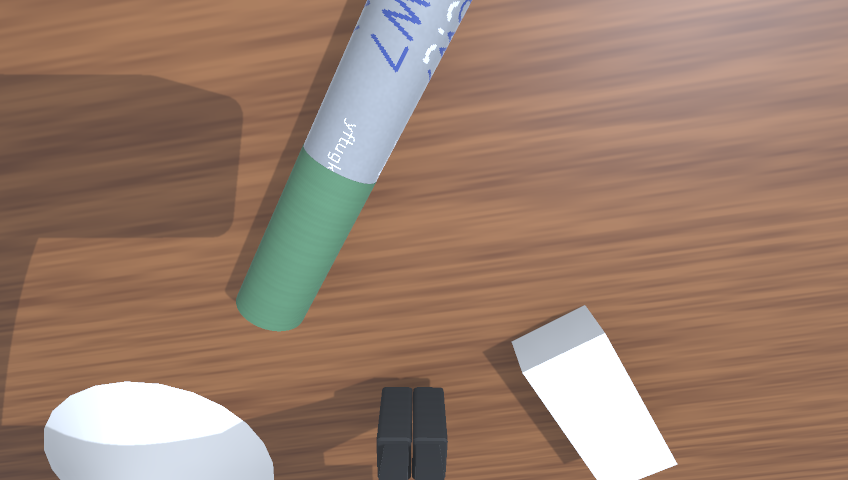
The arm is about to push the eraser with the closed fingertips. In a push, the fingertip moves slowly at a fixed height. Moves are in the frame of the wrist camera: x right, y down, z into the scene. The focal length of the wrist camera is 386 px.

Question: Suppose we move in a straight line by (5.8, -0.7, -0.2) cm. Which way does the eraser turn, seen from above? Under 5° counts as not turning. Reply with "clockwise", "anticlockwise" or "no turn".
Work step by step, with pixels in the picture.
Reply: The push goes from (412, 406) to (619, 385).
In the picture, it goes mostly right.
The center of mass is at (595, 404). Projected to the push's height, it's at (594, 400).
The push's line passes above the center of mass.
Pushing right, above the center of mass, turns it clockwise.
Answer: clockwise
